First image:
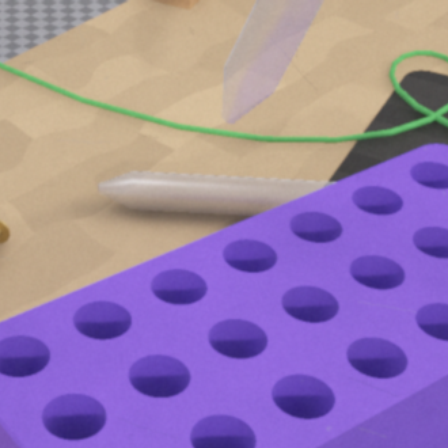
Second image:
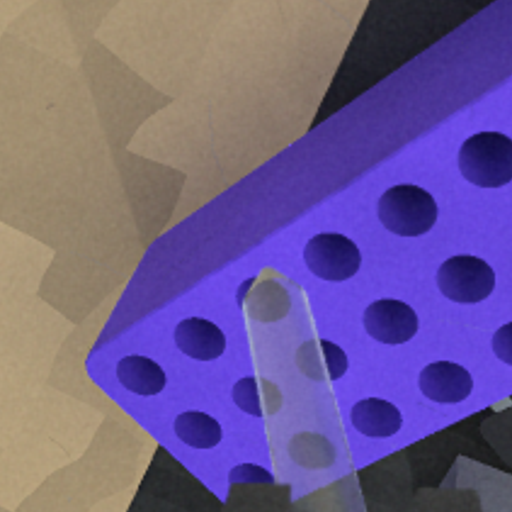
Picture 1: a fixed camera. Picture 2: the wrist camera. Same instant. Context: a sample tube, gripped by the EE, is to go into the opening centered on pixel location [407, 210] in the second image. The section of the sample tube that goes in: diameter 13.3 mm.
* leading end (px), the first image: (228, 119)
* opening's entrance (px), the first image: (315, 227)
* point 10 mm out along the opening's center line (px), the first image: (322, 195)
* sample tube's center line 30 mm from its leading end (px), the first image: (285, 8)
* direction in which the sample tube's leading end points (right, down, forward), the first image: [-0.36, 0.63, 0.68]
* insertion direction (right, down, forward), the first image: [-0.03, 0.70, 0.72]
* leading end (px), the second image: (268, 273)
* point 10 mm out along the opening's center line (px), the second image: (402, 233)
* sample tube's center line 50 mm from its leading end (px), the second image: (305, 431)
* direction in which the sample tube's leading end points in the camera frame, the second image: [-0.17, -0.56, 0.81]
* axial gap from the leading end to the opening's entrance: 29.6 mm
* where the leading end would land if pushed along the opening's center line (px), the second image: (295, 201)
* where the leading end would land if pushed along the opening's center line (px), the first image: (216, 220)

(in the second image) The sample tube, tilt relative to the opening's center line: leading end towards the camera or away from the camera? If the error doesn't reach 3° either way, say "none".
away

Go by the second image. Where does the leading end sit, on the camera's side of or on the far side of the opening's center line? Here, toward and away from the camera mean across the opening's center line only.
far side

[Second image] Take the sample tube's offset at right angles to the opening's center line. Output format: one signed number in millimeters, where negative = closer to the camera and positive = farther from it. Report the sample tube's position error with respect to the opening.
6.3

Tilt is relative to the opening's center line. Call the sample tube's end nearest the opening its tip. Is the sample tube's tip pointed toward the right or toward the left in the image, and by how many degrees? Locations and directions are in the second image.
Toward the left, 19°

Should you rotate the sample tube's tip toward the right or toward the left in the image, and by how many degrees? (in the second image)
Toward the right, 19°

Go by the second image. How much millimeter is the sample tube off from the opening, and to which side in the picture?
25.4 mm to the left
